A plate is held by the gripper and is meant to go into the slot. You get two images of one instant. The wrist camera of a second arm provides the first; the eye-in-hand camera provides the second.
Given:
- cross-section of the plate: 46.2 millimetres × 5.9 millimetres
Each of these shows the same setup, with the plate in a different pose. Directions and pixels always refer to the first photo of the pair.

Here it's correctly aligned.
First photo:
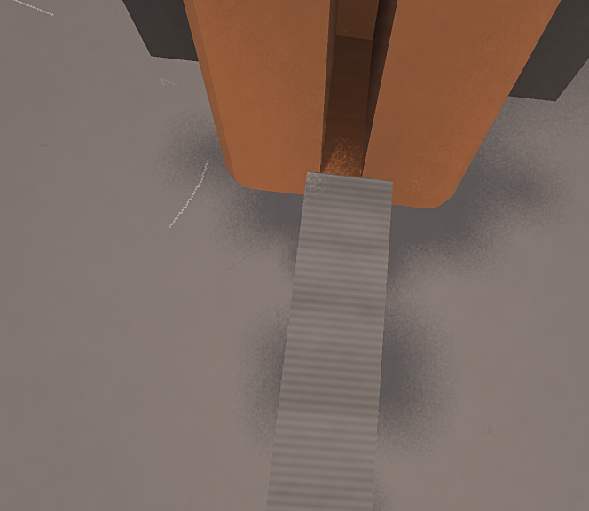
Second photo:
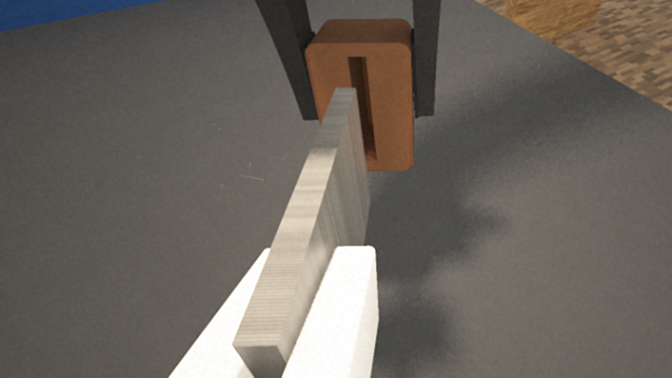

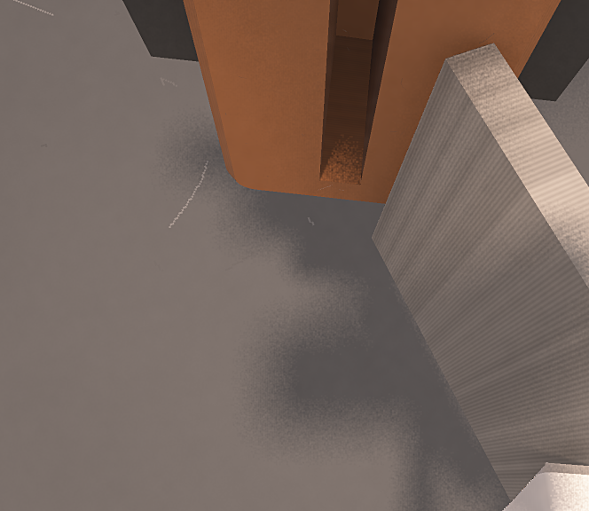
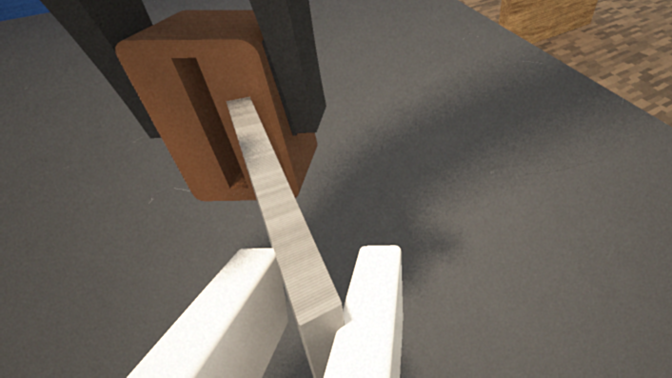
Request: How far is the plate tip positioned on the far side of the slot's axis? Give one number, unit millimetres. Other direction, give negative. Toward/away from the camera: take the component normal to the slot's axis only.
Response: +12.0
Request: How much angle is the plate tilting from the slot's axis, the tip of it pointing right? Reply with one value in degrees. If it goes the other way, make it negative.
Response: -31
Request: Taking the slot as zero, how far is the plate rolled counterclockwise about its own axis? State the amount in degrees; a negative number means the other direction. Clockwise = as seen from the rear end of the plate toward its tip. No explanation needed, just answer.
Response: -3
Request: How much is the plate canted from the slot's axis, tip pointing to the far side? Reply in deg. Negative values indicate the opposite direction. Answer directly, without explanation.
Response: -4
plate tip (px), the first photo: (416, 164)
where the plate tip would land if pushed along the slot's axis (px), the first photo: (417, 150)

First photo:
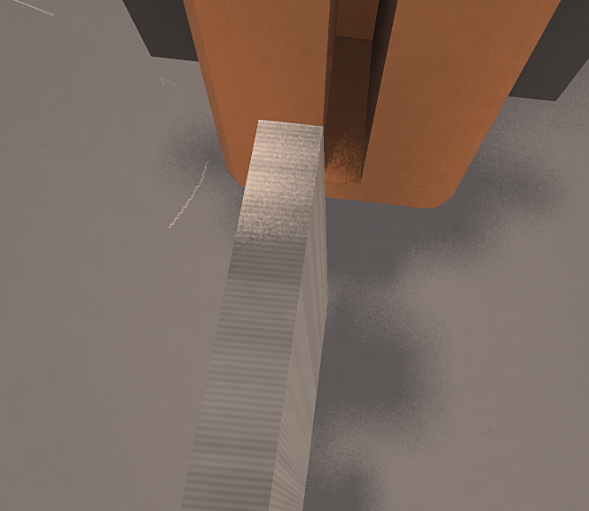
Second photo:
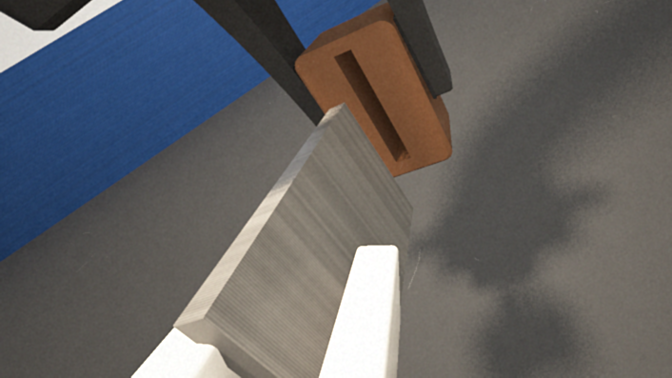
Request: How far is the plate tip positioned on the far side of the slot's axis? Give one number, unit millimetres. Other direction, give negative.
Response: +10.9
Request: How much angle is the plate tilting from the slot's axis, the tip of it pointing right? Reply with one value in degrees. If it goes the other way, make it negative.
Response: +1
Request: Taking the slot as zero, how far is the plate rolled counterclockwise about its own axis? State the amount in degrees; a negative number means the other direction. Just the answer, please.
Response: +3
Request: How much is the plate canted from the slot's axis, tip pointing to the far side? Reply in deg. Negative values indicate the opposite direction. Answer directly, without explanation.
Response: +4
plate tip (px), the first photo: (303, 234)
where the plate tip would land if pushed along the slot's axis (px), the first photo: (314, 137)

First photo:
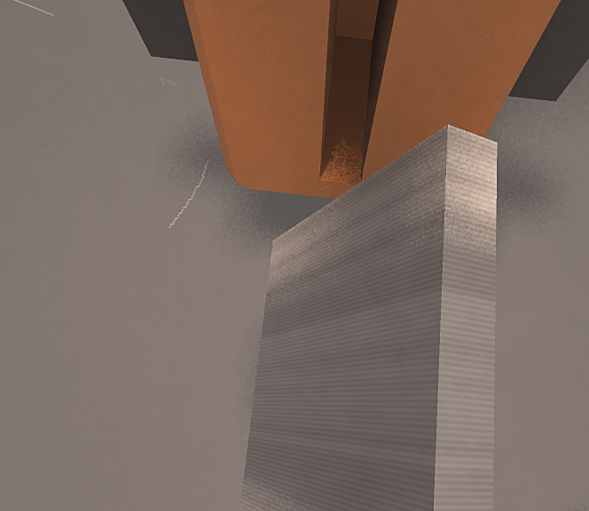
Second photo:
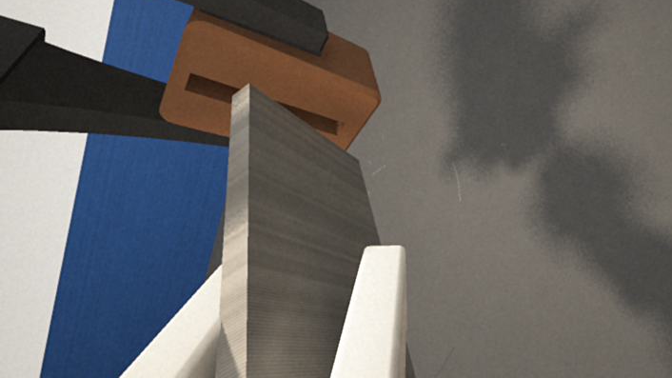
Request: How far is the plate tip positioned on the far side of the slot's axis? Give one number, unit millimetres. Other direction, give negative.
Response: +9.1
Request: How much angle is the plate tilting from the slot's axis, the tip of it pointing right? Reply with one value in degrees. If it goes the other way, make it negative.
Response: 0
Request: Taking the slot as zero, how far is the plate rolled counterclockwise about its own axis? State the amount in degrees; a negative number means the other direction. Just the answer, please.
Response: -24
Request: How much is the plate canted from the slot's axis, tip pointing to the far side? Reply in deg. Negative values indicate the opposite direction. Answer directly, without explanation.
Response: -4
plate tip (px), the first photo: (358, 202)
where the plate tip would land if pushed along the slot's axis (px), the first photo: (363, 135)

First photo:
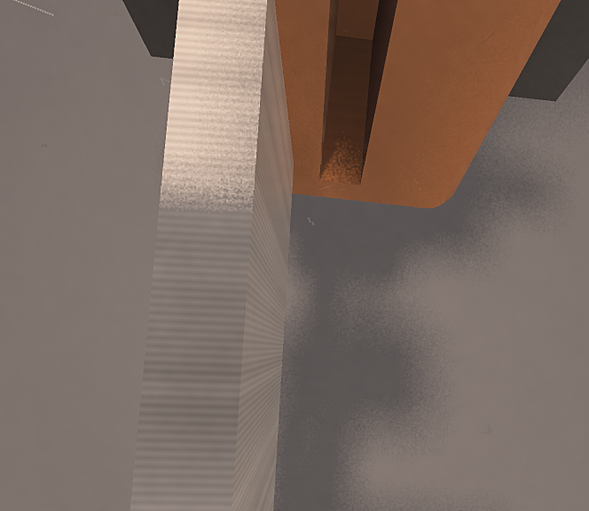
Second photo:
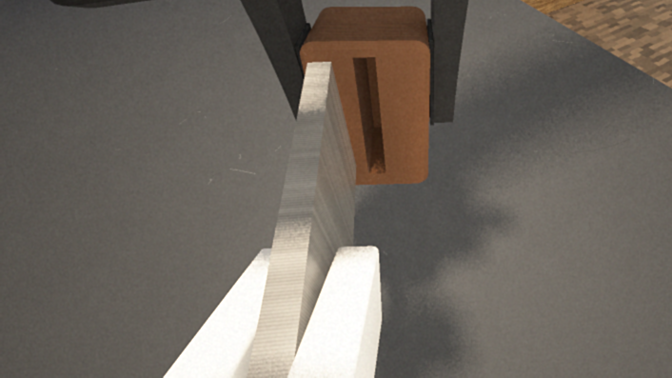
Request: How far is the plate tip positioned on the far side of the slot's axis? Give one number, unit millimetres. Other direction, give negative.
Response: -3.3
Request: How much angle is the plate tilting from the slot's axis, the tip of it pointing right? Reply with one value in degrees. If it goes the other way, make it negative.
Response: -4
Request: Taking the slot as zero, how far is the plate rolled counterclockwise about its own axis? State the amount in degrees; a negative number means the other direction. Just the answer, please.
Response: 0
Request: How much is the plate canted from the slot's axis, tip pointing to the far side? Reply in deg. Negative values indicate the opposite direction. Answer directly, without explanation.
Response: -11
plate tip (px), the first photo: (258, 95)
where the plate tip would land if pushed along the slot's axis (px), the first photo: (264, 60)

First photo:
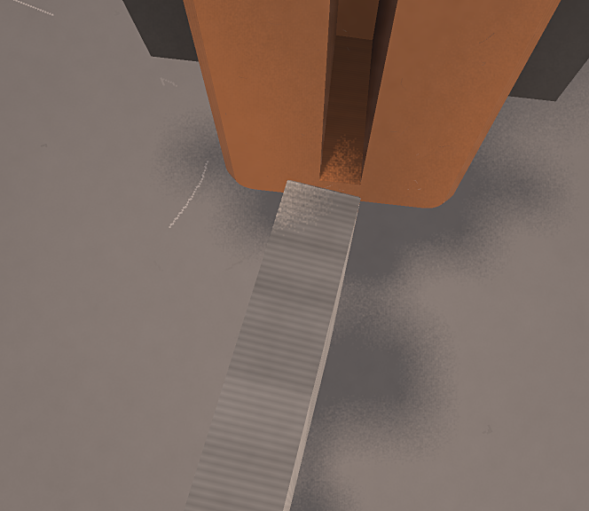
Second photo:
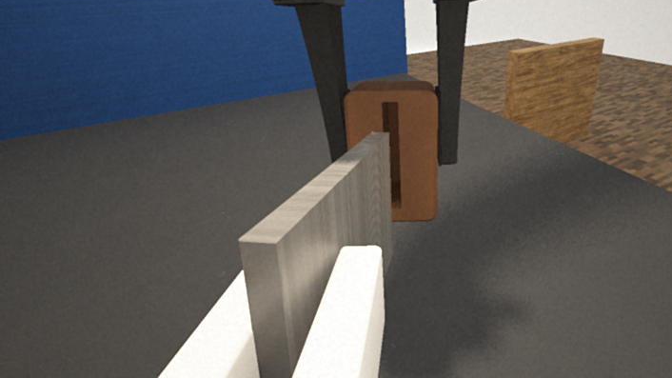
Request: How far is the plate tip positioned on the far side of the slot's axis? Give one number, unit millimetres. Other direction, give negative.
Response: +5.8
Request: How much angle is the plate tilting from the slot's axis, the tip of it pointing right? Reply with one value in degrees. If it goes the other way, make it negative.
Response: +8
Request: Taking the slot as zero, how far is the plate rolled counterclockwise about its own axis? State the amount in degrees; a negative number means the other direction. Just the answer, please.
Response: 0
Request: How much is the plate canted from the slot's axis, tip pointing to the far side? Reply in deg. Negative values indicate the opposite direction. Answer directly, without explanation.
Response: +4
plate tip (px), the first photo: (315, 287)
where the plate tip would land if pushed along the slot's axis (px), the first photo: (333, 119)
